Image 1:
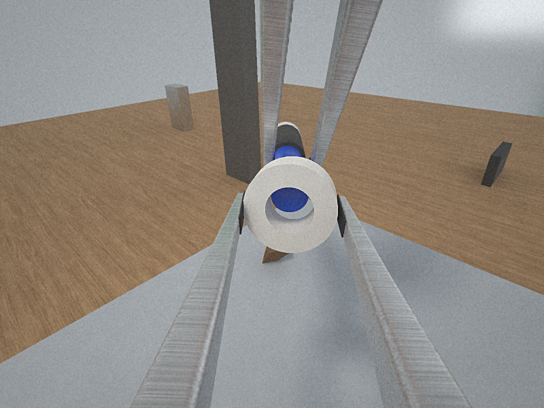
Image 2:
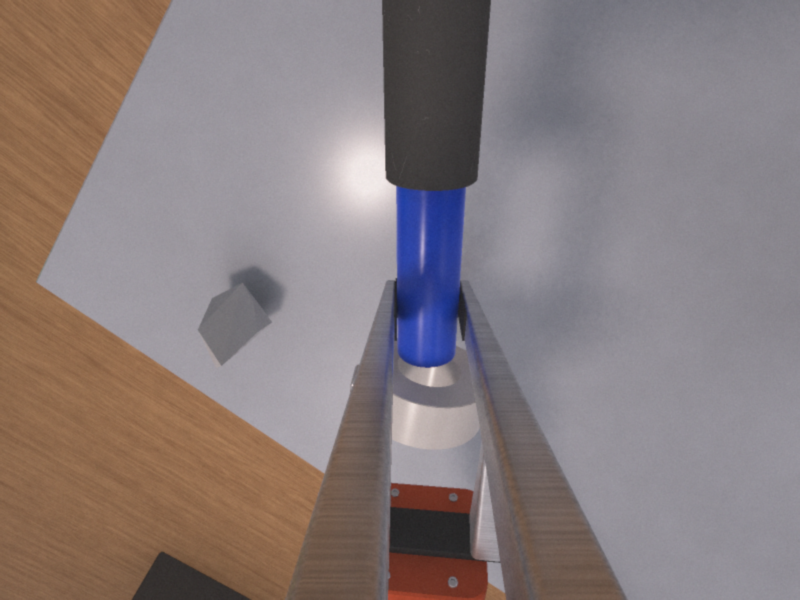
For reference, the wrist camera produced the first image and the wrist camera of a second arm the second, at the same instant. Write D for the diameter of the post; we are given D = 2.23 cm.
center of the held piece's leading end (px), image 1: [292, 198]
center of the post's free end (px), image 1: [289, 195]
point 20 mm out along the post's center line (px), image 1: [291, 211]
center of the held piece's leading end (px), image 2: [429, 367]
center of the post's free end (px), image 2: [426, 349]
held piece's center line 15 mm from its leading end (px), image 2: [422, 399]
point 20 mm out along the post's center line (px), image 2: [425, 390]
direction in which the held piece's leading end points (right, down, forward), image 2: [0.15, -0.91, -0.38]
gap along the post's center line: 7.2 mm
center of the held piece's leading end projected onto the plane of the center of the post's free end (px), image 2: [429, 352]
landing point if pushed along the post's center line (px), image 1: [292, 193]
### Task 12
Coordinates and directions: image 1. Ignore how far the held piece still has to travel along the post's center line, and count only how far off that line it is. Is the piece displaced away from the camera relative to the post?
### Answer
No
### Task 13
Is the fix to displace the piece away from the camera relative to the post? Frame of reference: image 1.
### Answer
Yes
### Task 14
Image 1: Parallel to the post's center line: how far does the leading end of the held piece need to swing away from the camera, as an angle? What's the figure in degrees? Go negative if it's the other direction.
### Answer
-7
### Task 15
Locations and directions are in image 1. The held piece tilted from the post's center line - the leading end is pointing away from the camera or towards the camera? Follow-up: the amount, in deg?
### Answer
away, 7°
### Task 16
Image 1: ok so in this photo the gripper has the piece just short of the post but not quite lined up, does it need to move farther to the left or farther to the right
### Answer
farther to the left
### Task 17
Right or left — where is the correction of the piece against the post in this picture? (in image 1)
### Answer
Left
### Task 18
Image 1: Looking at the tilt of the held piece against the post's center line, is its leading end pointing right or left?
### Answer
right
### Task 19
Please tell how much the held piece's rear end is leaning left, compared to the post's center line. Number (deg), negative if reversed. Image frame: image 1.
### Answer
7
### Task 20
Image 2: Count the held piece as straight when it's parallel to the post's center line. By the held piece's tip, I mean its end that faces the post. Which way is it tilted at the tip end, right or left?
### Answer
right
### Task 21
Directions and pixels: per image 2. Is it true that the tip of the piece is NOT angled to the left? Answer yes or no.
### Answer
yes
